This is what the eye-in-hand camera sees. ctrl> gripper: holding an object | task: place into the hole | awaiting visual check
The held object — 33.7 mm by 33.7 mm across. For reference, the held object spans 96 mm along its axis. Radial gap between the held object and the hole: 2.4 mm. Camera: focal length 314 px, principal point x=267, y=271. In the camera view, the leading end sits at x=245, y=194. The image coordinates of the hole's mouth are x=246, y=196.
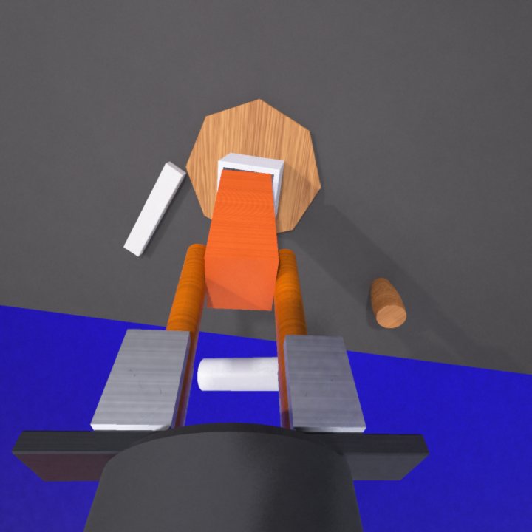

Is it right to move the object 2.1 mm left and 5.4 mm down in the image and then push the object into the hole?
No. Swing the object's tail end 9° left and 12° up in the image, pivoting on its leading end. Then make that move, and slide it straight in.
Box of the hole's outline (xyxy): [220, 166, 274, 223]
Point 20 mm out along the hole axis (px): x=241, y=203
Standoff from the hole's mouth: 13.5 mm
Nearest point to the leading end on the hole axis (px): x=242, y=201
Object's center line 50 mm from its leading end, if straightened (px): x=228, y=217
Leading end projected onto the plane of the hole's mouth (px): x=248, y=189
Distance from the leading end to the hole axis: 5.8 mm
